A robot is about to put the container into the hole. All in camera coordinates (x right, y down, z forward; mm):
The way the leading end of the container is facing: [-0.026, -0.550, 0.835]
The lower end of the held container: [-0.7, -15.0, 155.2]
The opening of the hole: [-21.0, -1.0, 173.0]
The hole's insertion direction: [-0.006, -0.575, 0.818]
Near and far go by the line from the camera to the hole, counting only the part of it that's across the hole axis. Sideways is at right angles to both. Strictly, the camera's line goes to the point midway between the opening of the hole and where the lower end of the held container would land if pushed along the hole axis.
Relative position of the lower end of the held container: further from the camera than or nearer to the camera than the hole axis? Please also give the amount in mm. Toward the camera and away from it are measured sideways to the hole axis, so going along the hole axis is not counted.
23.8 mm nearer
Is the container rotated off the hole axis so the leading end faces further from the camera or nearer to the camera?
Further
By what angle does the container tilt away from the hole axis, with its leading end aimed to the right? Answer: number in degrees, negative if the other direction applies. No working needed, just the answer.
-1
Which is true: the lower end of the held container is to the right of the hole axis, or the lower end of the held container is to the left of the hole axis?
Right
